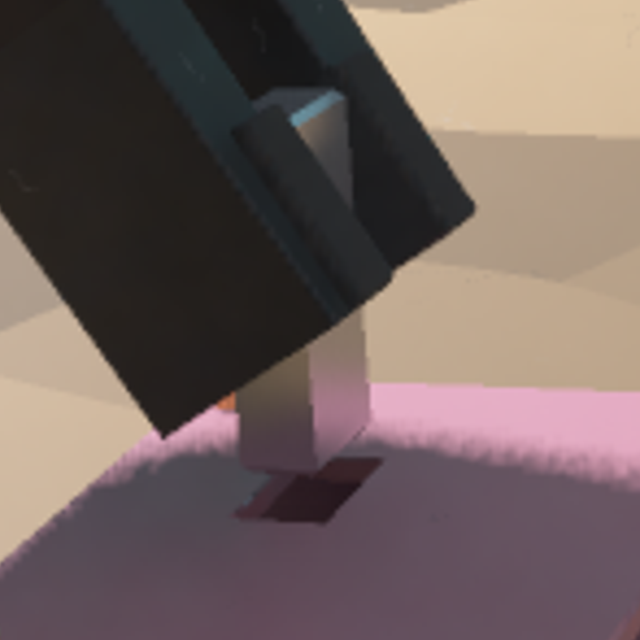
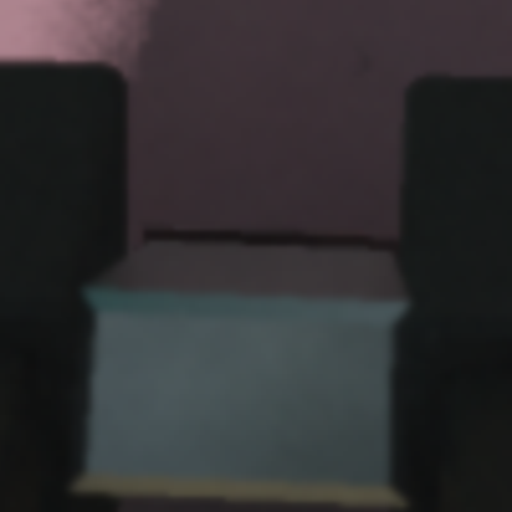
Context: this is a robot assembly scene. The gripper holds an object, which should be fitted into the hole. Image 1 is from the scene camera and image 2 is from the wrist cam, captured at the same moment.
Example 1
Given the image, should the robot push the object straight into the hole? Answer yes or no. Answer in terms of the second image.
Yes. It's lined up and straight, so push it straight in.
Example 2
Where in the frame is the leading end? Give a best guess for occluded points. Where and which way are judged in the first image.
[308, 451]
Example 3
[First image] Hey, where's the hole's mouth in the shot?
[308, 487]
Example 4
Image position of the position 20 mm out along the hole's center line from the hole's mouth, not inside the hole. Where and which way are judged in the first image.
[284, 250]
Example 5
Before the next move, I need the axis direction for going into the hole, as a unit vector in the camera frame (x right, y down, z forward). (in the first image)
[0.09, 0.99, 0.14]
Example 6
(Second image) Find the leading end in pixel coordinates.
[267, 316]
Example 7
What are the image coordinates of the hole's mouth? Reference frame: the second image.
[267, 316]
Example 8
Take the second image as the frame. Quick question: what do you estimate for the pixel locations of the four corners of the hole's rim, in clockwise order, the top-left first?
[142, 228], [399, 238], [395, 406], [132, 396]
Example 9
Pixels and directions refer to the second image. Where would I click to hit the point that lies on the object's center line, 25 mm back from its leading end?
[245, 384]
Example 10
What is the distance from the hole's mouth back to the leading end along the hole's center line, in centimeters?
0.3 cm
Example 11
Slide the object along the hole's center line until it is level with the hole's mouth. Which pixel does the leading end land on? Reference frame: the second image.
[267, 309]
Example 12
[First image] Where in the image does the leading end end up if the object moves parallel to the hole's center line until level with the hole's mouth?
[311, 488]
